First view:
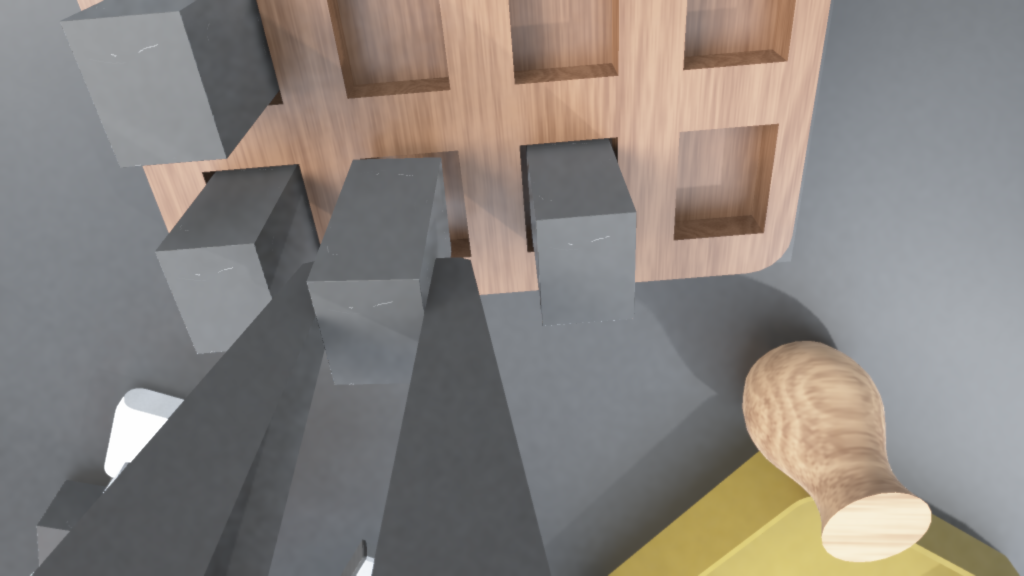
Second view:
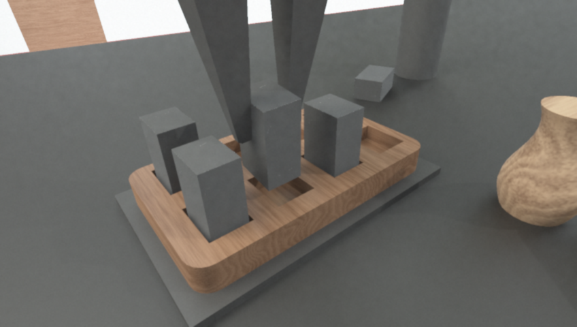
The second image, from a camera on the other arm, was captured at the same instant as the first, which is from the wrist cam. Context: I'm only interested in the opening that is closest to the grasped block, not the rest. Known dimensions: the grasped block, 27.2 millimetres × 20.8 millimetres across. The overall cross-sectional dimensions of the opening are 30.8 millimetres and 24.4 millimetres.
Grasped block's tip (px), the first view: (404, 207)
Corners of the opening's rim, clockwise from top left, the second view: (246, 180), (280, 164), (314, 188), (278, 206)
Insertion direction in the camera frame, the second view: [0.03, 0.84, 0.55]
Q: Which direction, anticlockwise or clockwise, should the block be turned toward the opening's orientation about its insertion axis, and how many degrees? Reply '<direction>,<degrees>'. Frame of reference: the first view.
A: anticlockwise,2
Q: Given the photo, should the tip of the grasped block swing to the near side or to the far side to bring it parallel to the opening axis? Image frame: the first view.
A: Far side
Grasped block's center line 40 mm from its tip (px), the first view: (379, 313)
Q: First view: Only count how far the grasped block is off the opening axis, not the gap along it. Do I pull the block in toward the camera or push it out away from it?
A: Push it out away from the camera, 4.0 mm.
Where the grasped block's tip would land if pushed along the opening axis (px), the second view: (271, 181)
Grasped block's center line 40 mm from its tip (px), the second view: (267, 106)
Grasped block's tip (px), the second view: (271, 170)
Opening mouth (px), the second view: (279, 184)
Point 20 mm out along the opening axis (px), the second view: (278, 153)
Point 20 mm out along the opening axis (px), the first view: (411, 249)
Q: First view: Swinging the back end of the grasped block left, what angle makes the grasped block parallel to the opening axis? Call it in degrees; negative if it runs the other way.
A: -1
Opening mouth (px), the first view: (418, 210)
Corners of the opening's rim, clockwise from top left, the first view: (359, 158), (458, 150), (471, 257), (382, 264)
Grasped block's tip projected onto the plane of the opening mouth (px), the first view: (407, 193)
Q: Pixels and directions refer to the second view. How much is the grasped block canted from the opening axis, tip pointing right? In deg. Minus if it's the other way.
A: -1
